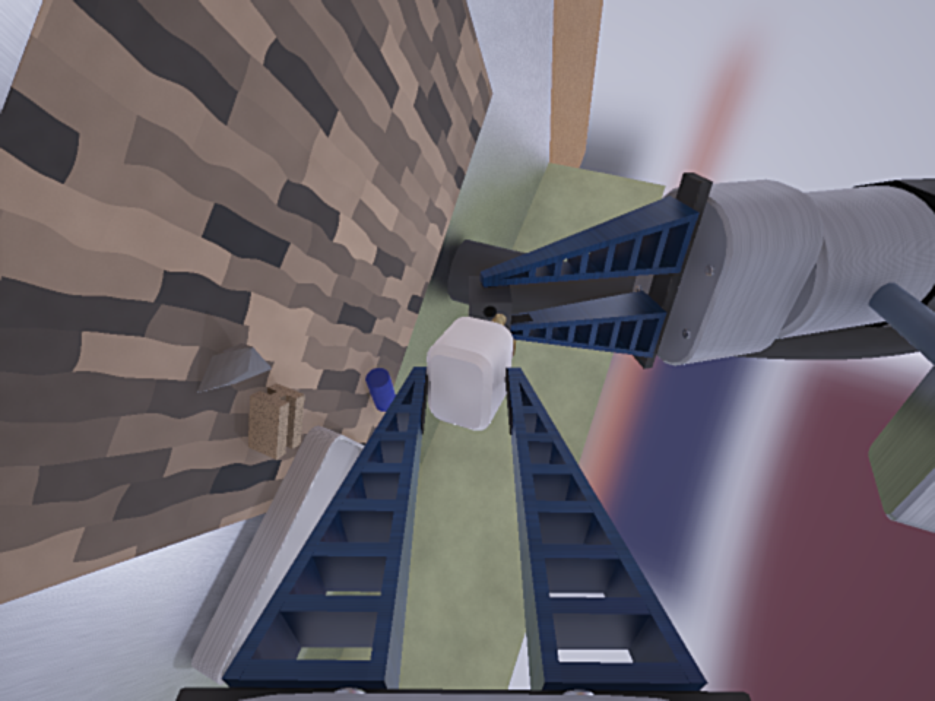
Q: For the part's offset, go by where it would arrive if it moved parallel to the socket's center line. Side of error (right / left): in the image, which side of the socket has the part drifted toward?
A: Right
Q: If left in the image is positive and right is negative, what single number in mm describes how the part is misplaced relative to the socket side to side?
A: -4.0 mm
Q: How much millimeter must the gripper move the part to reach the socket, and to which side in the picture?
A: 4.0 mm to the left
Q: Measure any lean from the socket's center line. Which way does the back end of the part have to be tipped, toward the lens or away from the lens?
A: Away from the lens
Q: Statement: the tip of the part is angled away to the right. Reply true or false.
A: true
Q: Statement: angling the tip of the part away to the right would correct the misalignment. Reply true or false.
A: false
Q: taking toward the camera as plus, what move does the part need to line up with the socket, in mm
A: -4.2 mm
